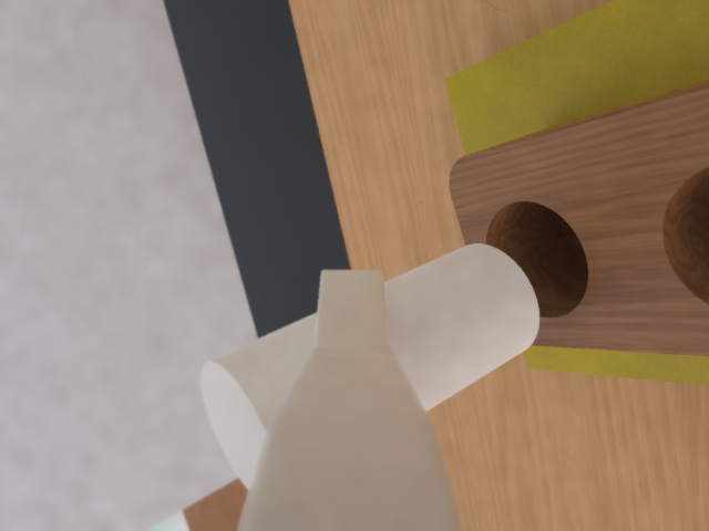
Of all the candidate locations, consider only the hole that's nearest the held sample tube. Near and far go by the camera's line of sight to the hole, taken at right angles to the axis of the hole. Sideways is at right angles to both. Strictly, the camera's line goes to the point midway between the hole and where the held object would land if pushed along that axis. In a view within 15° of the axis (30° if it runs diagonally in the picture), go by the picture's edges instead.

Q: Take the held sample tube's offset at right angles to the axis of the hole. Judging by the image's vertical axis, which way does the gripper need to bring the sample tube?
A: Up
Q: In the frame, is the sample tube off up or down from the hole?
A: down
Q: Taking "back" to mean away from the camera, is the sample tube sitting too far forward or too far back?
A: too far back
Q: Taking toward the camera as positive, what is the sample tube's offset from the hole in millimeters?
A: -6 mm
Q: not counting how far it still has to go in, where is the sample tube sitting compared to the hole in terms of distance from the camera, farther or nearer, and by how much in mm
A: farther, 6 mm
